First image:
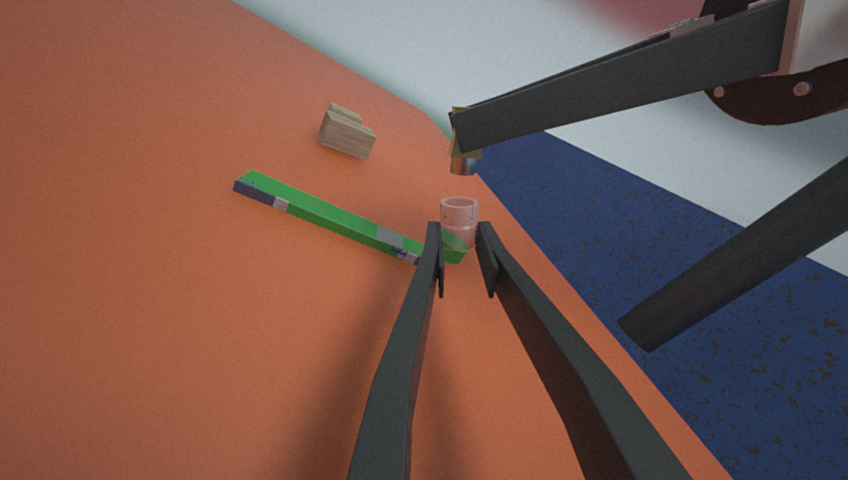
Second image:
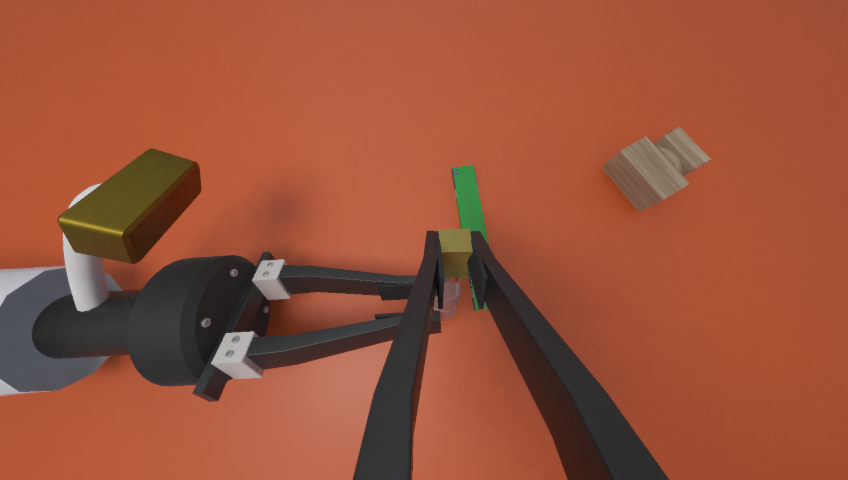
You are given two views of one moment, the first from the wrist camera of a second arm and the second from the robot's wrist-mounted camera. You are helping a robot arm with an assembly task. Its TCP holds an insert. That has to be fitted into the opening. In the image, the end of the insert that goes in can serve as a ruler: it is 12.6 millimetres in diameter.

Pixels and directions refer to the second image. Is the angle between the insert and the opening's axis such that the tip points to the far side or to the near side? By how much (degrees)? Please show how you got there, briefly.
If it were straight, the insert would be seen about 37° from end-on
It's seen about 34° from end-on
Its tail end leans 37 - 34 = 3° to the near side, so its tip points to the far side
Answer: far side, 3 deg

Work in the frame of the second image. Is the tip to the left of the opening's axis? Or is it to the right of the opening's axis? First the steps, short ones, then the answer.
Tip at (450, 274), opening at (444, 287)
Gap along the axis ≈ 14.2 mm
Pushed straight in, it lands at (448, 289)
Its miss has a component of 4.1 px right
Scale that way ≈ 1.7 px/mm
Offset = 4.1 / 1.7 = 2.4 mm
Answer: right

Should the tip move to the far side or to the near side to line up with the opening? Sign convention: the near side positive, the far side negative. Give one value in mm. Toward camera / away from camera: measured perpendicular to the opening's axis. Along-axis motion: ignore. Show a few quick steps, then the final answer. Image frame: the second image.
The second image: tip at (450, 274), opening at (444, 287)
The first image: tip at (462, 172), opening at (459, 201)
Let g be the gap along the axis, d the offset away from the second image's camera, and s the offset to the right in the second image
s ≈ 2.4 mm
In the second image it looks 7.5 mm out along the axis: 0.57 g + 0.82 d - 0.01 s = 7.5
In the first image it looks 14.2 mm out along the axis: 0.95 g + 0.02 d + 0.3 s = 14.2
Solving: g = 14.2 mm, d = -0.7 mm
Answer: -0.7
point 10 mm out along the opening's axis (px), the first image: (460, 182)
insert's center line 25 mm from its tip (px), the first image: (468, 118)
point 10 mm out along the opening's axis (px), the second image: (445, 277)
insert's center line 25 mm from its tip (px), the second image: (454, 246)
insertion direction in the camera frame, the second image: [-0.03, 0.72, 0.70]
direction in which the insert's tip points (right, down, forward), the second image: [-0.02, 0.68, 0.74]
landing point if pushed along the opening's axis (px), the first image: (460, 200)

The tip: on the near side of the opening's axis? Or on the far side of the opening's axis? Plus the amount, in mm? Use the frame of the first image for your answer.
far side, 2.3 mm
